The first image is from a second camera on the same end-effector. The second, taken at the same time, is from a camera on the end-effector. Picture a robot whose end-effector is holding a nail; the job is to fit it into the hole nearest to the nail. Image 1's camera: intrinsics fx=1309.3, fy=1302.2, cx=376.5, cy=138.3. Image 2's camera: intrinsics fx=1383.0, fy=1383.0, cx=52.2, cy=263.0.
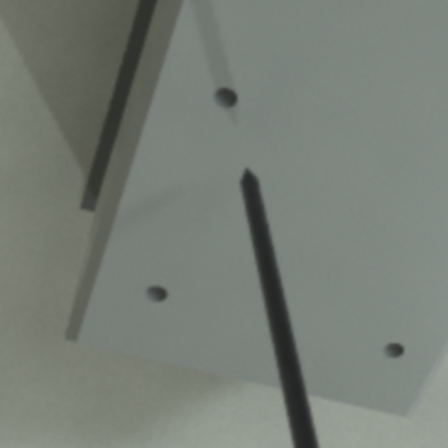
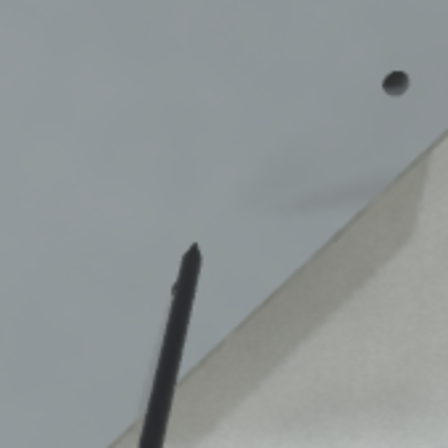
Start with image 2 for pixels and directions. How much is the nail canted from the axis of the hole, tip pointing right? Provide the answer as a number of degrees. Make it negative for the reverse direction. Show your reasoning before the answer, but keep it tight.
Tip at (195, 243)
20 mm back along its center line: (167, 370)
If it were straight, that would be at (218, 360)
The difference has a component of 51.5 px left
At about 12.04 px/mm, that's 51.5 / 12.04 = 4.3 mm
Its tail end leans asin(4.3 / 20) = 12° that way, so its tip points right
So: 12
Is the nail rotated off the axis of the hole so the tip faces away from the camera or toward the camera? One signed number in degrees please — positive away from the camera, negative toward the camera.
-1
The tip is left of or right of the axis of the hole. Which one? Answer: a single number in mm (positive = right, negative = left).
2.0
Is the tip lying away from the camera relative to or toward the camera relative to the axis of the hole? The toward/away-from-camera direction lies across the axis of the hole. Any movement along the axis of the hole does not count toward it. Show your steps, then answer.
Image 2: tip at (195, 243), hole at (183, 290)
Image 1: tip at (246, 168), hole at (225, 98)
Let g be the gap along the axis, d the offset away from image 2's camera, and s the offset to the right in image 2
s ≈ 2.0 mm
In image 2 it looks -4.3 mm out along the axis: 0.52 g + 0.85 d - 0.01 s = -4.3
In image 1 it looks 7.0 mm out along the axis: 0.57 g - 0.61 d + 0.54 s = 7.0
Solving: g = 3.0 mm, d = -6.9 mm
So: Toward
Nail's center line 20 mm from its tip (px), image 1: (269, 277)
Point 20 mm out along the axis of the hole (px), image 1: (209, 223)
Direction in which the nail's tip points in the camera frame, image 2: [0.20, -0.54, 0.81]
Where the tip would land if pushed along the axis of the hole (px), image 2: (192, 228)
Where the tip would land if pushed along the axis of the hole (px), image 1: (248, 151)
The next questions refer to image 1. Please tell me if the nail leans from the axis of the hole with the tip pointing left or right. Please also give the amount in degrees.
9° left
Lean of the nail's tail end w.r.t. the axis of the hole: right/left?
Right
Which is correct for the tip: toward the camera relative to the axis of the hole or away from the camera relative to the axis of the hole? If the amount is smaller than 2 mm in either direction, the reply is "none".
Away
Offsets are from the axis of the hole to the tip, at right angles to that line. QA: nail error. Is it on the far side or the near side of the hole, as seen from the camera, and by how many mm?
Far side, 6.5 mm
